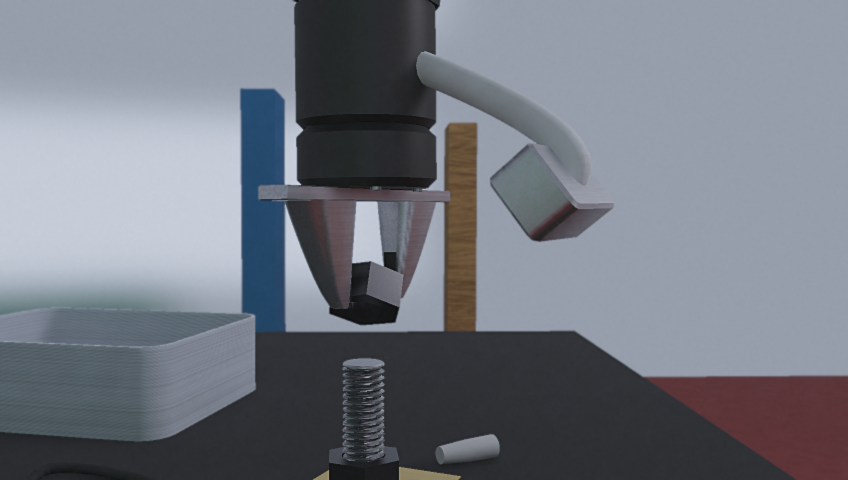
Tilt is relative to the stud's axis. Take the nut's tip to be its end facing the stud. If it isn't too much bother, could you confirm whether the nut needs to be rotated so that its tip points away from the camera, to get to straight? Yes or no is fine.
Yes
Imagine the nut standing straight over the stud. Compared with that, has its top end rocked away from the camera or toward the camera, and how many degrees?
Away from the camera, 31 degrees.
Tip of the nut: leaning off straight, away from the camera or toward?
Toward
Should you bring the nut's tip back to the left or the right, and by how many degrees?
The right, 7°
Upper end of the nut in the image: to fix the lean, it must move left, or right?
left
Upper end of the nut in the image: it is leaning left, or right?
right
